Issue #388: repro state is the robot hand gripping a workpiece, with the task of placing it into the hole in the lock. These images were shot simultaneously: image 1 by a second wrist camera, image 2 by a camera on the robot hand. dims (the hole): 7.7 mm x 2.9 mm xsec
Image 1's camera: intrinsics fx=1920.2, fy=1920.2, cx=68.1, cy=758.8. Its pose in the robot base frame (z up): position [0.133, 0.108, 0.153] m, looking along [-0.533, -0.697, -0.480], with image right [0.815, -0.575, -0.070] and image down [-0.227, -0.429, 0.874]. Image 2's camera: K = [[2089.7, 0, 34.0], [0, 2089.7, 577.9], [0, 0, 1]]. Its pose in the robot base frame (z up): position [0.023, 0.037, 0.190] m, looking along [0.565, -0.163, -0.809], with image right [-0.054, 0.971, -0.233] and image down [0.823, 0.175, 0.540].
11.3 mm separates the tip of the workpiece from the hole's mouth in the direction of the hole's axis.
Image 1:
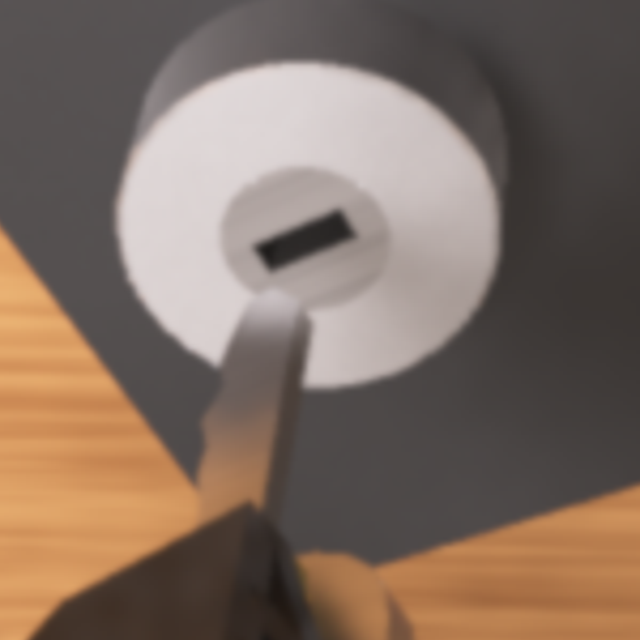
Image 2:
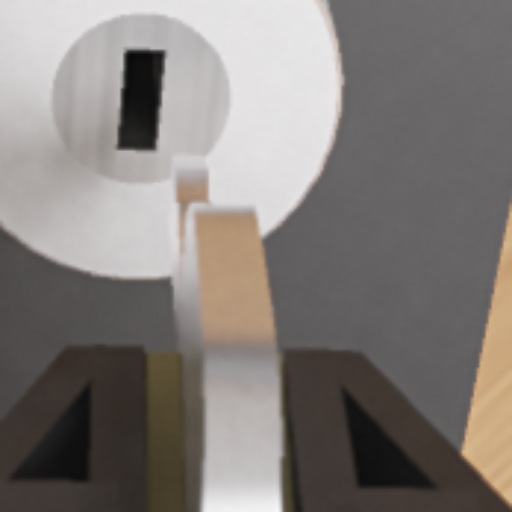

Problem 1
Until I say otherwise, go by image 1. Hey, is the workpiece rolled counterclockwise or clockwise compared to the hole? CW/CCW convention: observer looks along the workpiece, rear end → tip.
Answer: counterclockwise

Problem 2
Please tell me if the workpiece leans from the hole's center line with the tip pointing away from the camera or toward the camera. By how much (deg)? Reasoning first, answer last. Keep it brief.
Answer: If it were straight, the workpiece would be seen about 38° from end-on
It's seen about 38° from end-on
Its rear end leans 38 - 38 = 0°
Answer: 0°

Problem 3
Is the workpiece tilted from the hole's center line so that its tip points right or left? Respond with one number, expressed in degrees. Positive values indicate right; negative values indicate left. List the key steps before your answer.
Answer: Tip at (269, 304)
10 mm back along its center line: (251, 396)
If it were straight, that would be at (251, 397)
The difference has a component of 0.0 px left
At about 14.87 px/mm, that's 0.0 / 14.87 = 0.0 mm
Its rear end leans asin(0.0 / 10) = 0° that way
Answer: 0

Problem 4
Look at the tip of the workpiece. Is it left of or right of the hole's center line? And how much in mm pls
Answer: left, 1.6 mm

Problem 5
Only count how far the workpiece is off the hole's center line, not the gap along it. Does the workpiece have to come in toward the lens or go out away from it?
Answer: out

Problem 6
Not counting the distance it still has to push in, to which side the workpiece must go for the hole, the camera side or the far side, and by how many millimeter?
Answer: To the far side, 2.5 mm.
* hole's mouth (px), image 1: (304, 240)
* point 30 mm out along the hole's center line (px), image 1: (253, 517)
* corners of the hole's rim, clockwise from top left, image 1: (250, 245), (340, 206), (359, 236), (269, 273)
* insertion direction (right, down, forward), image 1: [0.19, -0.77, 0.61]
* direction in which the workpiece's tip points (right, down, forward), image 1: [0.19, -0.77, 0.62]
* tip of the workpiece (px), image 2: (186, 169)
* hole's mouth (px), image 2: (141, 100)
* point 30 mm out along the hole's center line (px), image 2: (146, 289)
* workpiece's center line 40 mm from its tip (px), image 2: (212, 485)
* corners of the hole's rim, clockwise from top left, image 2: (124, 47), (166, 50), (156, 151), (116, 149)
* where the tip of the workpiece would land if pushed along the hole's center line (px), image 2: (182, 105)
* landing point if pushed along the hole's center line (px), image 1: (287, 209)
